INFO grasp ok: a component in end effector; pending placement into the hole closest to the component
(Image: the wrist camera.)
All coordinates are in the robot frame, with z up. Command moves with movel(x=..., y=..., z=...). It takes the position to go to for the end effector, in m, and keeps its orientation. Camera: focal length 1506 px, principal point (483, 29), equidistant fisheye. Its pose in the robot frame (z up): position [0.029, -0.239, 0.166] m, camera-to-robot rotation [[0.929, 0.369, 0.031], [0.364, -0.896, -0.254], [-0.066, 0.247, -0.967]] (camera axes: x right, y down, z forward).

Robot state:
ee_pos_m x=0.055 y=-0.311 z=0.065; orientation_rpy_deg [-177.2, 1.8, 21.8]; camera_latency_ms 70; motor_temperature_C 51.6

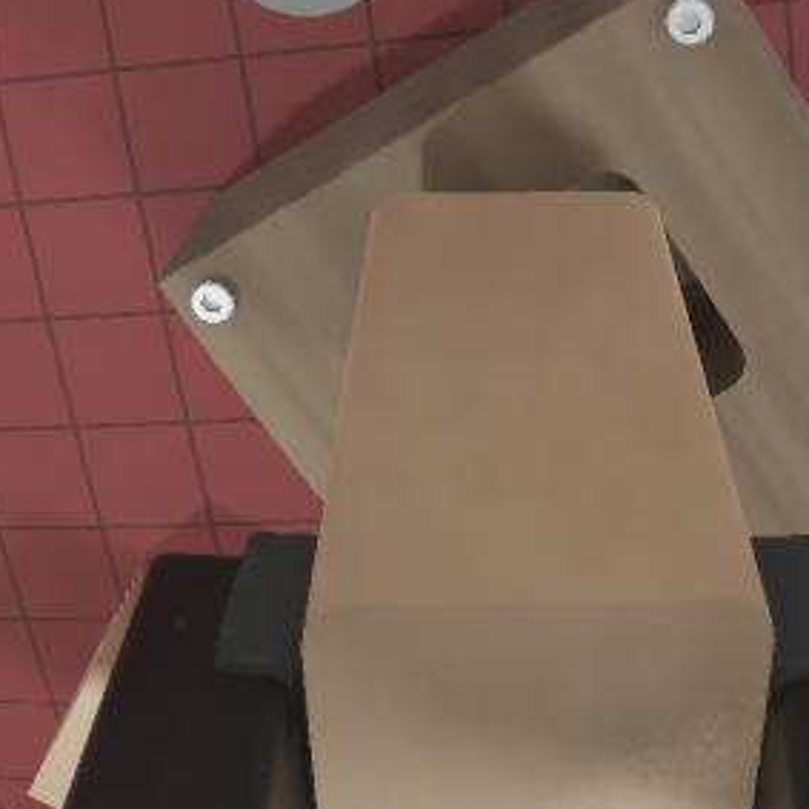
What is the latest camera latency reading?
70 ms

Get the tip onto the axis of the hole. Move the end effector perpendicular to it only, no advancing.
movel(x=0.064, y=-0.314, z=0.065)
